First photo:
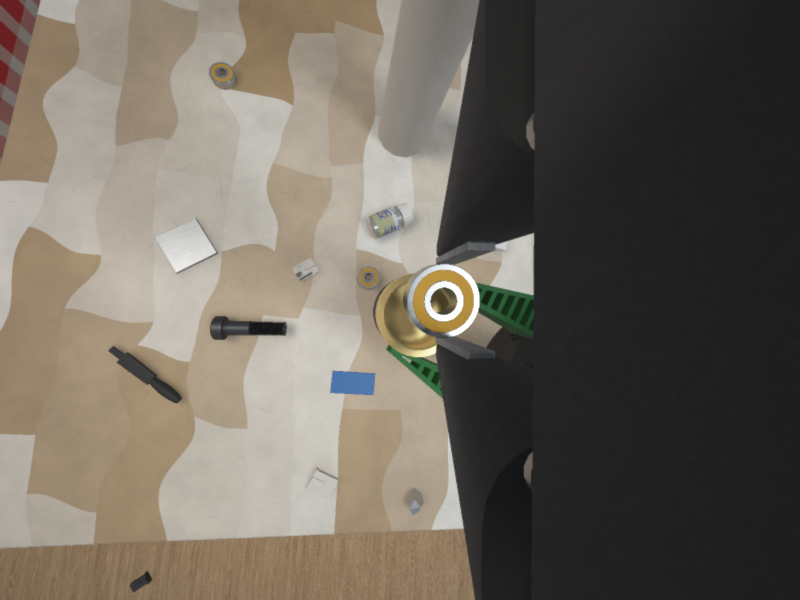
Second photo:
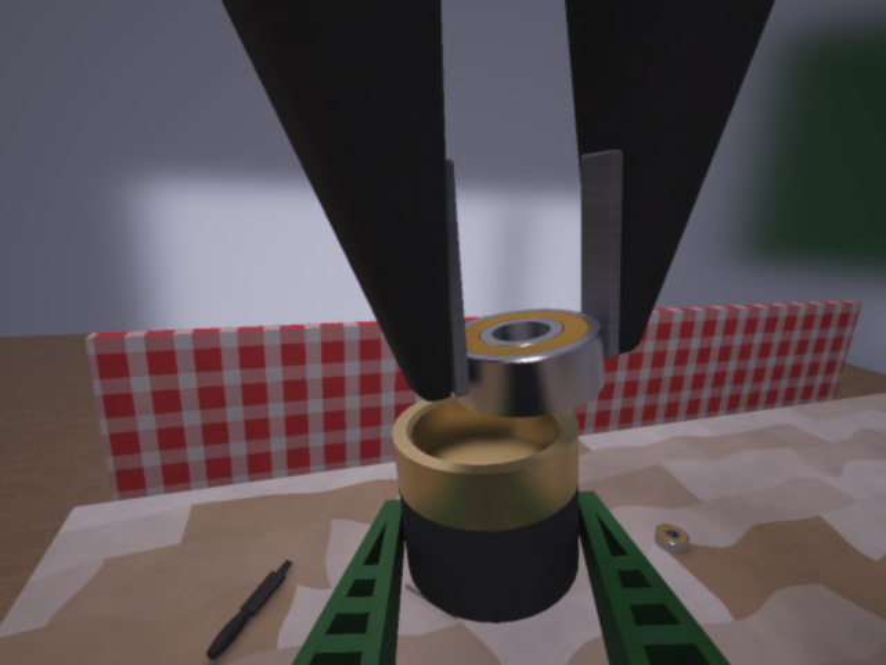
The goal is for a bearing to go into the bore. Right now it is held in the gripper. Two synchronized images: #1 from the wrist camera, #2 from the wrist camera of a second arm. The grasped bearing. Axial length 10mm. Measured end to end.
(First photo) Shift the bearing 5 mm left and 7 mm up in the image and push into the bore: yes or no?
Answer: No. That move goes the wrong way. Swing the bearing's rear end 5 degrees up in the image, pivoting on its leading end. Move the bearing 5 mm left and 7 mm down in the image. Then guide it straight in.
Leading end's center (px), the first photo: [437, 299]
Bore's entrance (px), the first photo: [419, 314]
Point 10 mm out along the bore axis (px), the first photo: [424, 316]
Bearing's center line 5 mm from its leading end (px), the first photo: [440, 300]
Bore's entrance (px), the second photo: [483, 422]
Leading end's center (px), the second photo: [526, 380]
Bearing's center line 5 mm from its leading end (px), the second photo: [523, 355]
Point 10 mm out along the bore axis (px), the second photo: [480, 373]
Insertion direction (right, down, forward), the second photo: [0.08, 0.96, 0.28]
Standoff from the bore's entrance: 9 mm
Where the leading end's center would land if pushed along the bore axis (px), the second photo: [528, 424]
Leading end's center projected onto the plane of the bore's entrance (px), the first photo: [431, 299]
